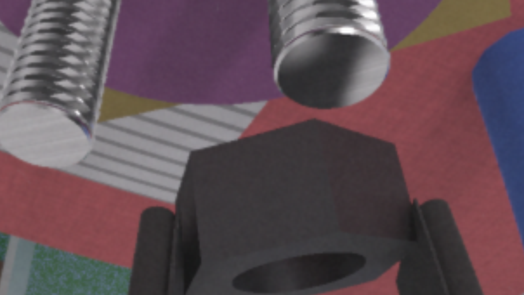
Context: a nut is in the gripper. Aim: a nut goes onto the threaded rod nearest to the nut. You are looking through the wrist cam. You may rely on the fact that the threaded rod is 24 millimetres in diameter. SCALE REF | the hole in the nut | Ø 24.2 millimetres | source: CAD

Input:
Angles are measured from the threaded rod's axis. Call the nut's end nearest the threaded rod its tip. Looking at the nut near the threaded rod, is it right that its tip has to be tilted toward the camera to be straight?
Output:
No
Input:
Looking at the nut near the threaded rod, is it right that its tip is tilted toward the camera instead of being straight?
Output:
Yes
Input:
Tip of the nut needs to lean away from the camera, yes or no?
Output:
Yes
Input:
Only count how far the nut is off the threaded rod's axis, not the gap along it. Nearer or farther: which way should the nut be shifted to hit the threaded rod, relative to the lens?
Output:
Nearer
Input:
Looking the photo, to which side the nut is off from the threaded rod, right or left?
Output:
Left
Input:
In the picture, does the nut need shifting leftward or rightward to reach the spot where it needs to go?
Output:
It needs shifting rightward.
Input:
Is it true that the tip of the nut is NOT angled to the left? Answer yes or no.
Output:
no
